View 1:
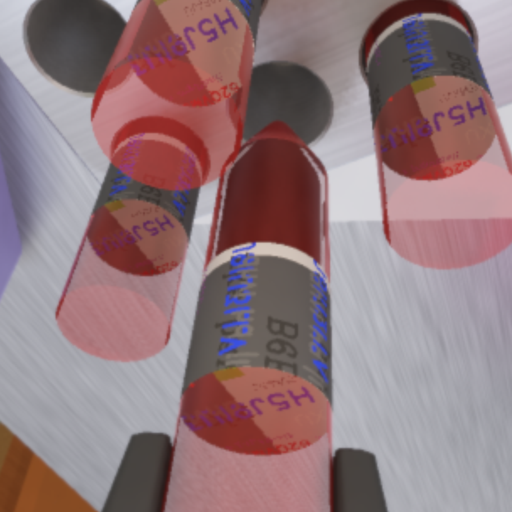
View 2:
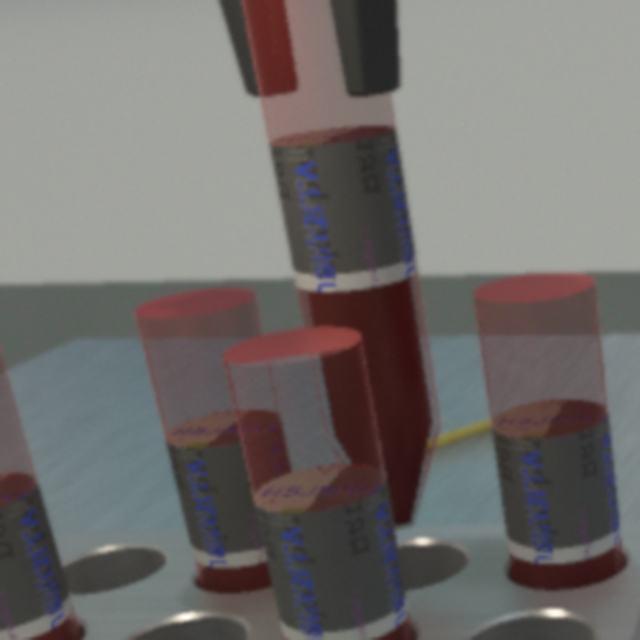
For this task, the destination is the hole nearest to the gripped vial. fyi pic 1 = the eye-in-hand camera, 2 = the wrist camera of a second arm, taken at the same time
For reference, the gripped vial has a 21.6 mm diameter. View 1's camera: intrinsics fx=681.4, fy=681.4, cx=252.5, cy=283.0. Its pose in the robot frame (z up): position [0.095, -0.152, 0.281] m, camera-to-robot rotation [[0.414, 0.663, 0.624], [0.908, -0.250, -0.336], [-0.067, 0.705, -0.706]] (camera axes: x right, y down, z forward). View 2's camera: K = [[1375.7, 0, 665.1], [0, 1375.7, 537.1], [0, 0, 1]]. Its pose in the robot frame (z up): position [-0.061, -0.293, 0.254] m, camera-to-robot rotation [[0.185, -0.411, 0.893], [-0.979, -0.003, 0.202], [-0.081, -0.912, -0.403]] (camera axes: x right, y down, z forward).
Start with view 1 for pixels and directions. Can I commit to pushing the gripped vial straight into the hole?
Yes. It's lined up and straight, so push it straight in.
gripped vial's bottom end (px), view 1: [278, 131]
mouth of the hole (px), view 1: [279, 111]
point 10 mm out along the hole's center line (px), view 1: [277, 135]
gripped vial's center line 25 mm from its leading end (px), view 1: [272, 202]
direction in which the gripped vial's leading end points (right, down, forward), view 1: [0.07, -0.70, 0.71]
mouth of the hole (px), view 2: [407, 564]
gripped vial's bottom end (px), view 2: [400, 525]
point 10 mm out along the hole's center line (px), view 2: [399, 517]
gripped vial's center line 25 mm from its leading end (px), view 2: [379, 402]
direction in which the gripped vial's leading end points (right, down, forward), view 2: [0.08, 0.91, 0.41]
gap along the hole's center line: 8 mm
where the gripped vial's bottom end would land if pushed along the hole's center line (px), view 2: [407, 564]
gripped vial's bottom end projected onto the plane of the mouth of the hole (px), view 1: [279, 111]
